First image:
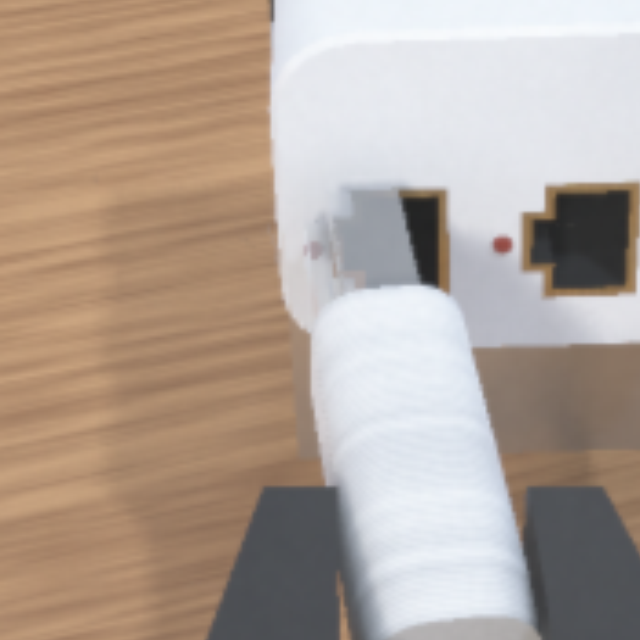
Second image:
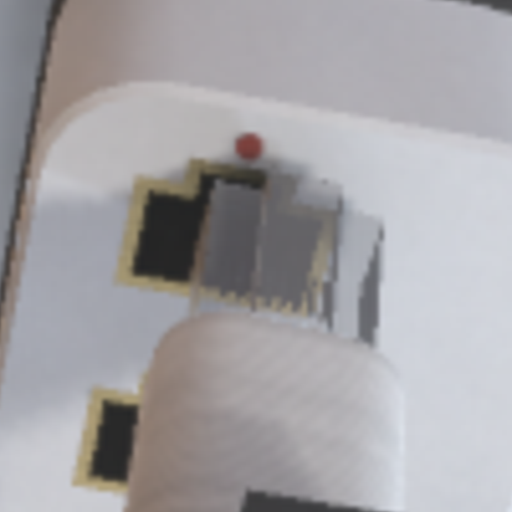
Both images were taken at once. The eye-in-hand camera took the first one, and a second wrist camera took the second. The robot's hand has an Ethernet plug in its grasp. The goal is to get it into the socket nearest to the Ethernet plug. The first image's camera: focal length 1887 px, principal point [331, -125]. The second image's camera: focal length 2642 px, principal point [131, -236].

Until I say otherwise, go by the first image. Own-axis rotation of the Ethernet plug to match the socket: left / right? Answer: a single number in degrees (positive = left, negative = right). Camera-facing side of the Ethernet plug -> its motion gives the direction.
2
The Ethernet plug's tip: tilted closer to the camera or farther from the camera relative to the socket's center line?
Closer
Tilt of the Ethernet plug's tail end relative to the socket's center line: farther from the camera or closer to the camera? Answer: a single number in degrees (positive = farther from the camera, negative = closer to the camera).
2
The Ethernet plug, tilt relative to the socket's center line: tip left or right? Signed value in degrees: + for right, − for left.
-7
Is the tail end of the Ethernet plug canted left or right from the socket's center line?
Right
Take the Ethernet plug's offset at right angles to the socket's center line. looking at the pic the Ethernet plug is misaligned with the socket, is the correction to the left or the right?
to the right
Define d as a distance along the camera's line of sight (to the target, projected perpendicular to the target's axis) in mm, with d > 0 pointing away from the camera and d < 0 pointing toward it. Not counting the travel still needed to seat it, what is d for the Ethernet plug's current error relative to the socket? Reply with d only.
-3.7
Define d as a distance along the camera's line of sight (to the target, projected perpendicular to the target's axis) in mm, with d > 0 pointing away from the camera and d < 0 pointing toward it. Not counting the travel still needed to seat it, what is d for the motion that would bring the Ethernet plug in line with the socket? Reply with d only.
3.7
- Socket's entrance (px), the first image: [401, 246]
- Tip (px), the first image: [361, 234]
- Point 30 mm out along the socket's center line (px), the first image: [413, 484]
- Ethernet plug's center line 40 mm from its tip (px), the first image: [433, 584]
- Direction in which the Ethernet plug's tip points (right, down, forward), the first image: [-0.13, -0.52, 0.84]
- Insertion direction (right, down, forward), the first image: [0.00, -0.50, 0.87]
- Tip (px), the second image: [289, 232]
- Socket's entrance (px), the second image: [226, 247]
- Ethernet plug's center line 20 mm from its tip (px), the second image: [266, 452]
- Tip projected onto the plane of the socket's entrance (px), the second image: [289, 211]
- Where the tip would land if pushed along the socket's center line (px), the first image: [361, 218]
